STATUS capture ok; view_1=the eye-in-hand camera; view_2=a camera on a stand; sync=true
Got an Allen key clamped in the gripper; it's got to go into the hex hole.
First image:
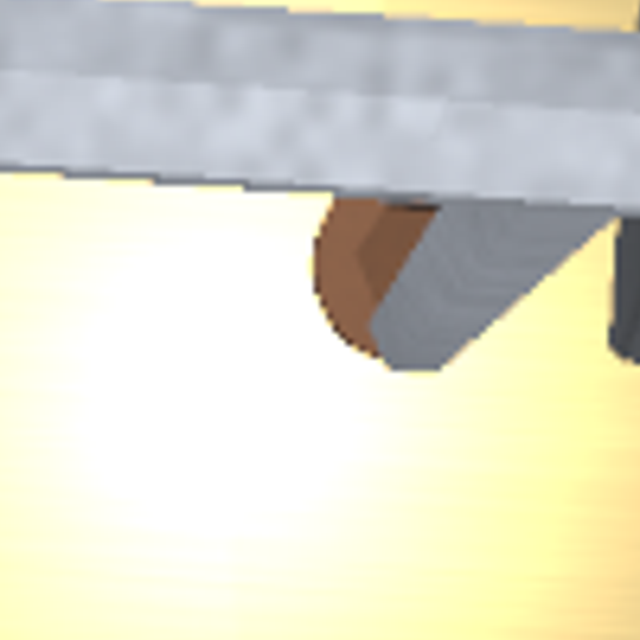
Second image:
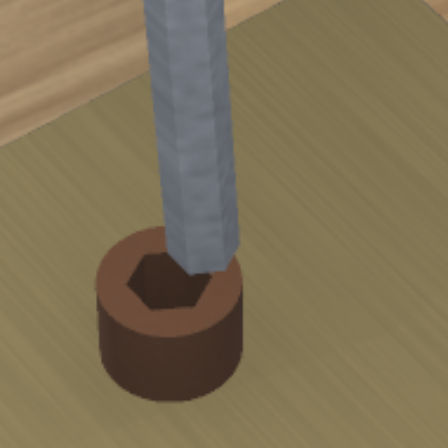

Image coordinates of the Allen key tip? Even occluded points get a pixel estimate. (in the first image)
[416, 328]
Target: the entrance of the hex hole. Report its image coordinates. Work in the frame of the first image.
[412, 257]
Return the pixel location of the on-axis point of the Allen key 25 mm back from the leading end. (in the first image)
[451, 286]
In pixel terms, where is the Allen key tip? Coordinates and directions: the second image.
[203, 251]
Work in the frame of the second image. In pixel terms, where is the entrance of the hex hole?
[169, 280]
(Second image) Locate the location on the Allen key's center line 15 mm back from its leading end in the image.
[191, 94]
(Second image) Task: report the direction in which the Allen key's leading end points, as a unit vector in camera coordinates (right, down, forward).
[0.01, 0.64, 0.77]
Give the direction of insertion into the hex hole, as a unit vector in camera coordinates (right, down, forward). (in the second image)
[-0.03, 0.66, 0.75]
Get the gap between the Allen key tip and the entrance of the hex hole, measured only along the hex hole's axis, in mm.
0.2
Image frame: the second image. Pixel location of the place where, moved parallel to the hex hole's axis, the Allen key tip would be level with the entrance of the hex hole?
[203, 253]
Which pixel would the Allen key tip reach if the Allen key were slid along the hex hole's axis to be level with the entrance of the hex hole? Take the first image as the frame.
[416, 328]
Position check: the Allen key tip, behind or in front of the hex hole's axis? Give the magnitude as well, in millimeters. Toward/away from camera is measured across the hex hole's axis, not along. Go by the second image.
2.2 mm behind
